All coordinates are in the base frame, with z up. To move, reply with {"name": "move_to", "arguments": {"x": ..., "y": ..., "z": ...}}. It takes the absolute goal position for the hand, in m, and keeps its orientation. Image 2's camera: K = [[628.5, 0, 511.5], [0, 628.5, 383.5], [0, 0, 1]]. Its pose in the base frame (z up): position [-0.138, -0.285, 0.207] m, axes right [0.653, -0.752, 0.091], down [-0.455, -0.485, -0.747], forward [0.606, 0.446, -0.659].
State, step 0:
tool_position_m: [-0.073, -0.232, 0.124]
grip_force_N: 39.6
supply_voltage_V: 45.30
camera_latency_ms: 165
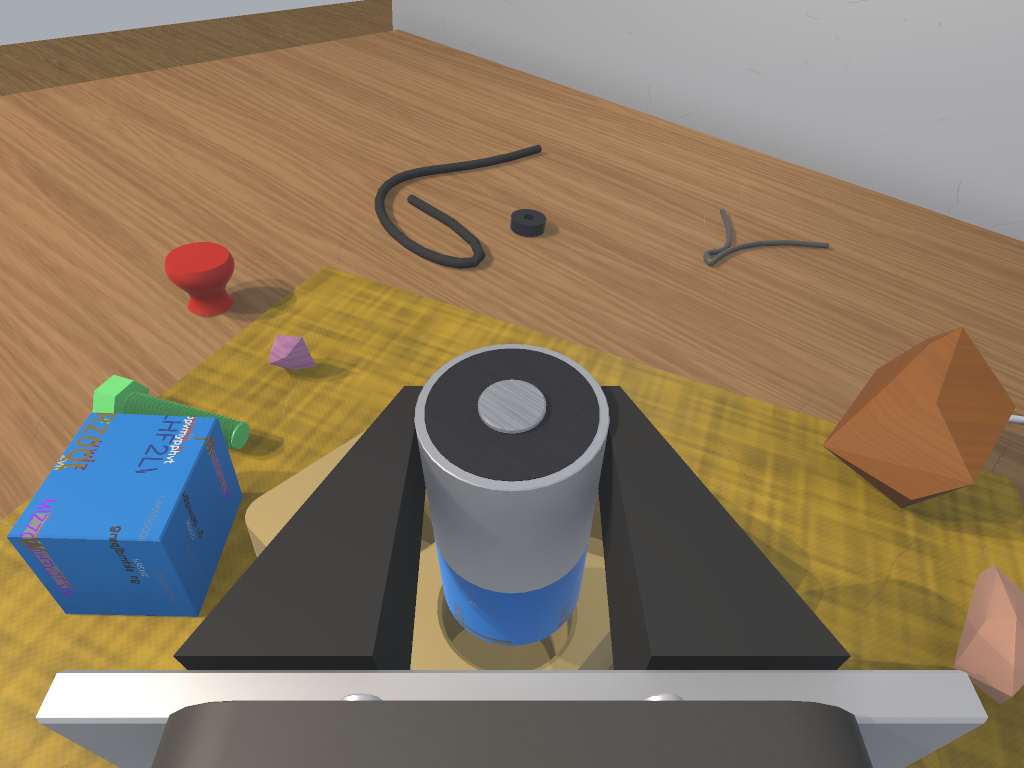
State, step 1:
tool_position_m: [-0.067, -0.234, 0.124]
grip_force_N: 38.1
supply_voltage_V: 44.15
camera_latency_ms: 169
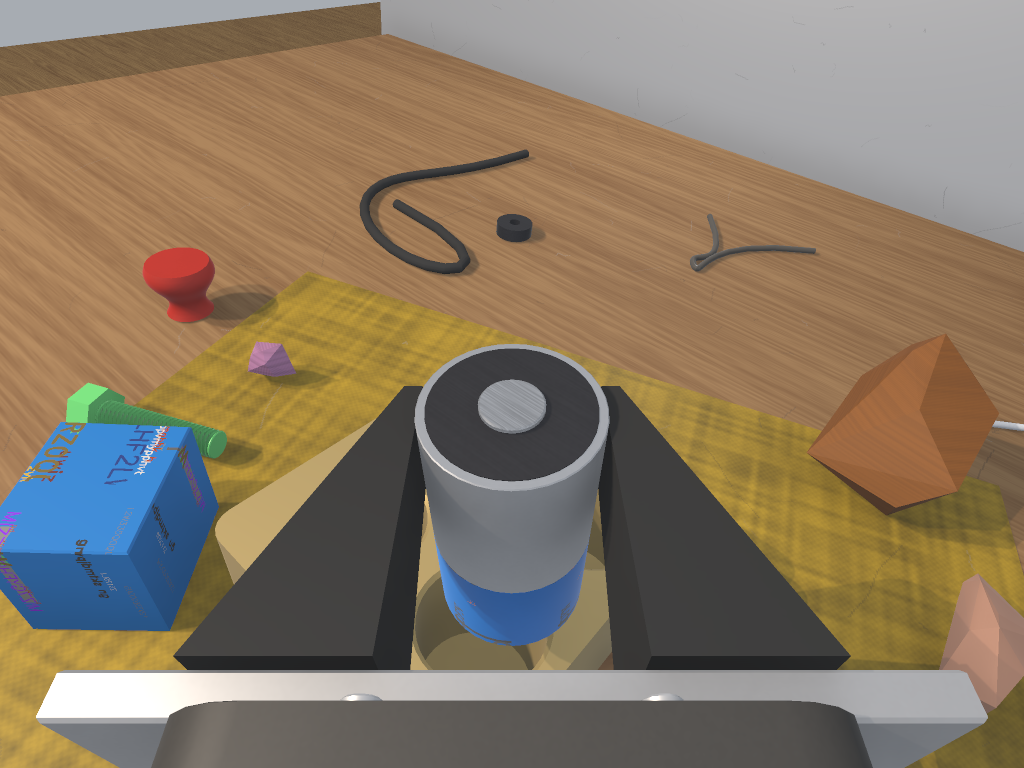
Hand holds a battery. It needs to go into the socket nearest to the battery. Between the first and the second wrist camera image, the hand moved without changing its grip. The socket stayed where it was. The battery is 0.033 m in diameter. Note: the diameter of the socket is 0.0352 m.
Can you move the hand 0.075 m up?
{"name": "move_to", "arguments": {"x": -0.067, "y": -0.234, "z": 0.199}}
